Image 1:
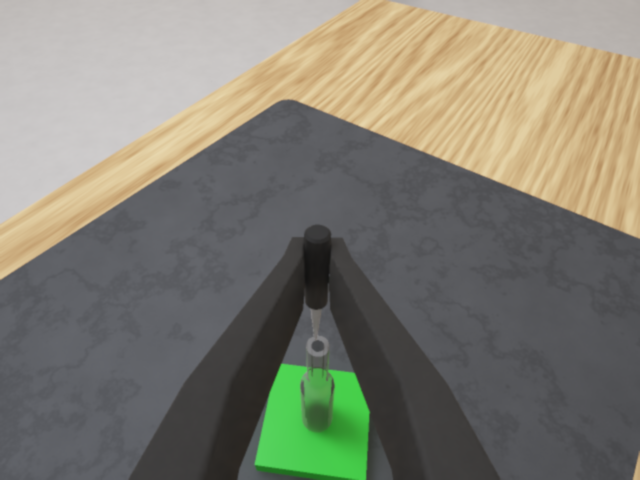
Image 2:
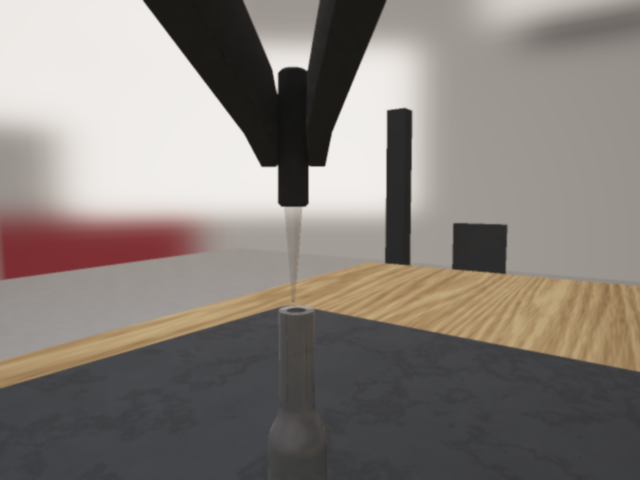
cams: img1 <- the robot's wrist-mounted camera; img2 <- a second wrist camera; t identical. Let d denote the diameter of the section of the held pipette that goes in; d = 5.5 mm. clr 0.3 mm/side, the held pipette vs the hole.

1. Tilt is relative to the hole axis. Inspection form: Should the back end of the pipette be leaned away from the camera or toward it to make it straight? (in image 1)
The back end should be leaned 2° toward the camera.
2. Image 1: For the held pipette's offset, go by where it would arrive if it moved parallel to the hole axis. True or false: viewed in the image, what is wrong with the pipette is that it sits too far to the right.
False
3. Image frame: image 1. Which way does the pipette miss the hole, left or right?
left
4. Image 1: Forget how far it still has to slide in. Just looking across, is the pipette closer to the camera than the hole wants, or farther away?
farther away
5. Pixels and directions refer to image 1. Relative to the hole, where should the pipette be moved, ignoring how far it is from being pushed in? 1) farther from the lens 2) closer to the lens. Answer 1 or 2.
2
